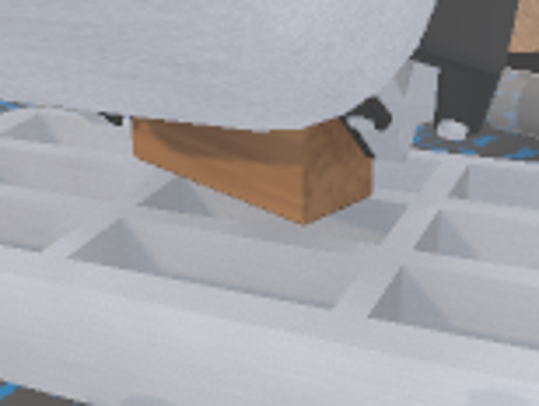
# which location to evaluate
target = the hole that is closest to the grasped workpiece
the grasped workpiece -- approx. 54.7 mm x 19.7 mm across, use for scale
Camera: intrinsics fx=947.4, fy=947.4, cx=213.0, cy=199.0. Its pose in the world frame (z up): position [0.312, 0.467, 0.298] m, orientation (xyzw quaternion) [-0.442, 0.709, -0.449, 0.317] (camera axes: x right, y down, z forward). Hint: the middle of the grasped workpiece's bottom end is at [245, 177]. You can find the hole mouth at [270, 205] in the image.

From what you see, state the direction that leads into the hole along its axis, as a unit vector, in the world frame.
[0.00, 0.00, -1.00]
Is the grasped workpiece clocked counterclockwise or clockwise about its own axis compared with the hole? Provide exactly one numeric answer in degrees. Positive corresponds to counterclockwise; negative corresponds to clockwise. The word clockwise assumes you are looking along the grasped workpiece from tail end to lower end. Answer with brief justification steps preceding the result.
Across its lower end, its midline runs from [214, 189] to [275, 166]
Matched to the hole, that would run from [227, 193] to [262, 163]
So it's rolled about 23° clockwise
Final answer: -23
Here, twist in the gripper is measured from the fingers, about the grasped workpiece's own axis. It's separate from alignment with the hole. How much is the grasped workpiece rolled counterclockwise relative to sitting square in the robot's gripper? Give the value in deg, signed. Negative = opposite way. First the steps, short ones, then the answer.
Across its lower end, its midline runs from [214, 189] to [275, 166]
Square in the fingers, that would run from [226, 193] to [262, 163]
So it's rolled about 22° clockwise
Final answer: -22
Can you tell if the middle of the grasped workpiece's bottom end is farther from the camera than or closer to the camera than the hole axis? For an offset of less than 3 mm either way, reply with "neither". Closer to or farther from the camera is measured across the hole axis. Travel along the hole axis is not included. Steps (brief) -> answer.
Lower end at [245, 177], hole at [270, 205]
Gap along the axis ≈ 6.9 mm
Pushed straight in, it lands at [246, 207]
Its miss has a component of 1.1 px closer to the camera
Scale that way ≈ 1.85 px/mm
Offset = 1.1 / 1.85 = 0.6 mm
Final answer: neither
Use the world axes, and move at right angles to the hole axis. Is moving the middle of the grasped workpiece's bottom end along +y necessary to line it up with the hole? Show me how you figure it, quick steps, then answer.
Move right ≈ 5.3 mm, along [-0.44, -0.90, 0.00]
Move farther from the camera ≈ 0.6 mm, along [0.90, -0.44, 0.00]
y: 5.3 × -0.9 + 0.6 × -0.44 = -5.0 mm
Final answer: no
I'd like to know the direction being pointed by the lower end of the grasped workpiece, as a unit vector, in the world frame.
[0.00, 0.00, -1.00]
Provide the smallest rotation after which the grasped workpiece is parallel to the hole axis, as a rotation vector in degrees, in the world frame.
[0, 0, 0]
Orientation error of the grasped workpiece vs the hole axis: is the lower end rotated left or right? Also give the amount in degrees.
0 degrees
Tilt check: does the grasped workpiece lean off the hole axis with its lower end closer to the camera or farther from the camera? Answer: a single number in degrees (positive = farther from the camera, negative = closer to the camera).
0
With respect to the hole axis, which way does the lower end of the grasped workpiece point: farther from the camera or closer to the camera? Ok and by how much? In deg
0 degrees
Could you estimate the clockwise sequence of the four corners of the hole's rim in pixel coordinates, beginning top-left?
[136, 205], [181, 172], [410, 204], [380, 245]
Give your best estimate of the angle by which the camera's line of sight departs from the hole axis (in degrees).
66
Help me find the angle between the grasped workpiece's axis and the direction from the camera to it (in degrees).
68
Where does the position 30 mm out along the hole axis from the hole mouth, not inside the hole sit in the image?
[266, 72]
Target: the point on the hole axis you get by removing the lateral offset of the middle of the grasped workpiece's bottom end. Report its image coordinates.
[269, 176]
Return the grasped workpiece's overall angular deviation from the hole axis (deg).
0
